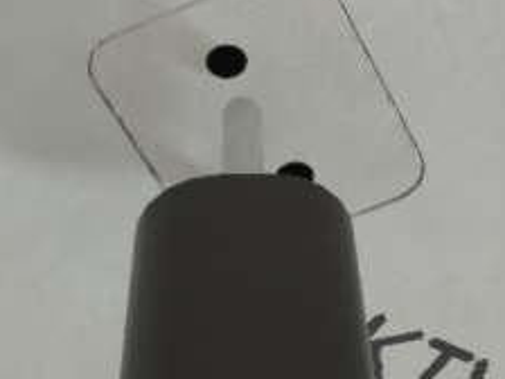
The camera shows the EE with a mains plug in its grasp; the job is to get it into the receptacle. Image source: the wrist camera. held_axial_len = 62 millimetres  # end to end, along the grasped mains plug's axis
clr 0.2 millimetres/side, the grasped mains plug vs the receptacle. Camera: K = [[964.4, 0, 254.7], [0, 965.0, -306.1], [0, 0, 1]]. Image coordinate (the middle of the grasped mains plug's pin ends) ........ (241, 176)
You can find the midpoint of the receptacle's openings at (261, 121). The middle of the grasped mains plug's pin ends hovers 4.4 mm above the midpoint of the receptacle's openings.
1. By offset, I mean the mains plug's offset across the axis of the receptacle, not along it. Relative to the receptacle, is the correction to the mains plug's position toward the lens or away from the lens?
Toward the lens
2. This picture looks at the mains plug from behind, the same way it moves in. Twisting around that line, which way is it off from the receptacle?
Clockwise.
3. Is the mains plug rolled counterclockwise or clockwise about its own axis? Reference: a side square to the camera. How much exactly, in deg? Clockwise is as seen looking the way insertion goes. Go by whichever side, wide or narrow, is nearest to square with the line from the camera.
Clockwise, 1°
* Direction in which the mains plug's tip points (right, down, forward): [-0.03, -0.33, 0.94]
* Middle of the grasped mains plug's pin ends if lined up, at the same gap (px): (263, 149)
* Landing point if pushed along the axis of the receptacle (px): (240, 147)
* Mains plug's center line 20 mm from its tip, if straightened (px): (246, 346)
